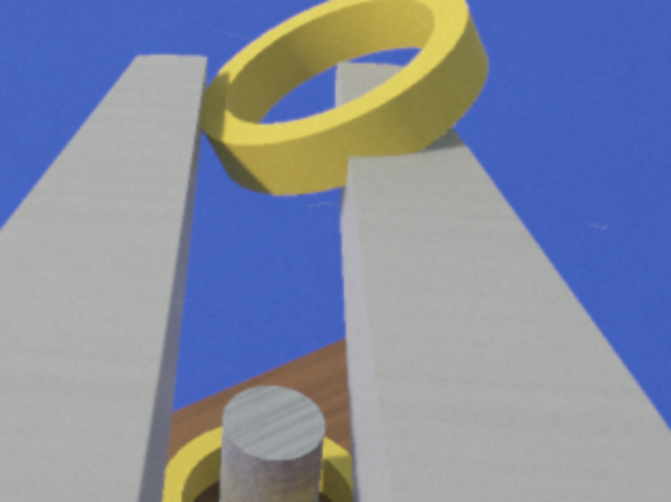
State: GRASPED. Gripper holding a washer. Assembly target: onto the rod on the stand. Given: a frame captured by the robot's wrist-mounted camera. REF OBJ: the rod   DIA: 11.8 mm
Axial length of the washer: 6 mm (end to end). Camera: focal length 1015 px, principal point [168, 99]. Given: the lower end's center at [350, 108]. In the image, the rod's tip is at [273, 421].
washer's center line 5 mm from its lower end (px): [330, 66]
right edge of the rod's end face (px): [324, 427]
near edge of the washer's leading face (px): [351, 185]
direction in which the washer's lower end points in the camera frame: [0.45, 0.81, 0.37]
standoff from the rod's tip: 40.7 mm
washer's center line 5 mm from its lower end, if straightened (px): [354, 61]
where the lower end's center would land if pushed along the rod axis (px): [322, 424]
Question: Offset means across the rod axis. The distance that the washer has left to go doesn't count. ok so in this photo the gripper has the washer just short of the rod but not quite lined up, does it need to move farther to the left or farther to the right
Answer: farther to the left
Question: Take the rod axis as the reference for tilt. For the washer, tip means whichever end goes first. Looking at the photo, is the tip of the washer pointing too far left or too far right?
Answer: It's pointing too far right.
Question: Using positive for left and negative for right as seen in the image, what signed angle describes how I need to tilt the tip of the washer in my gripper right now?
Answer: 27°
